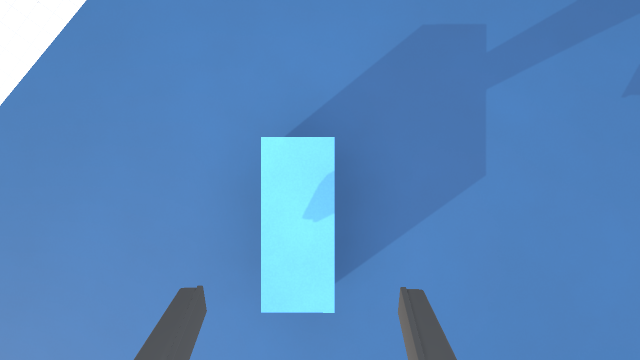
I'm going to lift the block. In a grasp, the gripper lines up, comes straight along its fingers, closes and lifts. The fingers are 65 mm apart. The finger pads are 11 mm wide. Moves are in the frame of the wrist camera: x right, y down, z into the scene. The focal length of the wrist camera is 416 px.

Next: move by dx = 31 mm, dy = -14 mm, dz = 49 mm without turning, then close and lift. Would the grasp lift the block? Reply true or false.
false

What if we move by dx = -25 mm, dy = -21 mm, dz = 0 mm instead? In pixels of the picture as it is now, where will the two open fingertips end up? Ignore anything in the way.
(131, 236) and (324, 237)

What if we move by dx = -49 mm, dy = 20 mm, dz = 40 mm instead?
(118, 317) and (268, 318)
